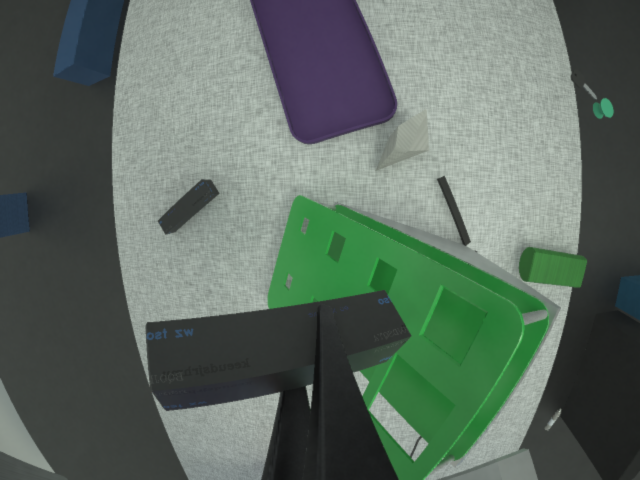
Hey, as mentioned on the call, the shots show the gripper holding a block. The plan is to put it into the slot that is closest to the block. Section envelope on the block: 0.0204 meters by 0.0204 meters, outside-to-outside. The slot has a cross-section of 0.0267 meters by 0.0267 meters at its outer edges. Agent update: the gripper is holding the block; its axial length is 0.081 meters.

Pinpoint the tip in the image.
[387, 326]
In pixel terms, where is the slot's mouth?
[450, 325]
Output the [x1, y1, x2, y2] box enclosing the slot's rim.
[420, 286, 485, 364]
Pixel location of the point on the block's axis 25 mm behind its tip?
[328, 341]
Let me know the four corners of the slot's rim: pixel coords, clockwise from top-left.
[441, 286], [485, 312], [459, 364], [420, 334]
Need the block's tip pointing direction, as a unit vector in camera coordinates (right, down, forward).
[0.90, -0.06, 0.44]
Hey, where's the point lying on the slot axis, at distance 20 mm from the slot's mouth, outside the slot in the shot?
[425, 328]
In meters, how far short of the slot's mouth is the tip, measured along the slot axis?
0.039 m
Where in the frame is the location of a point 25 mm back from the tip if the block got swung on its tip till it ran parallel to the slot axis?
[332, 329]
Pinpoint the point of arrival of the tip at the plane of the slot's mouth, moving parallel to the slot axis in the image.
[445, 321]
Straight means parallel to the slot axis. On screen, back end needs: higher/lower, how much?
Higher, 9°
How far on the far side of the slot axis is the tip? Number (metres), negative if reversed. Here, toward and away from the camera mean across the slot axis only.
0.003
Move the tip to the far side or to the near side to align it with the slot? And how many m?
Near side, 0.003 m
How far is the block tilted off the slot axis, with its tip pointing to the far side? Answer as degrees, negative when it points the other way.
-9
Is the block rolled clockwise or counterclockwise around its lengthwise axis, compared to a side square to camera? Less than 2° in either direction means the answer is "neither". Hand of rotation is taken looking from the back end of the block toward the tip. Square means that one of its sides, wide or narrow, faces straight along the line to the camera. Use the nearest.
Counterclockwise
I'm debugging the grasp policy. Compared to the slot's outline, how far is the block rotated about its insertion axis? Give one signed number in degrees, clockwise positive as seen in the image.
25°
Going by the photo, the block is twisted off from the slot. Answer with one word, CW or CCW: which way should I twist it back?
CCW
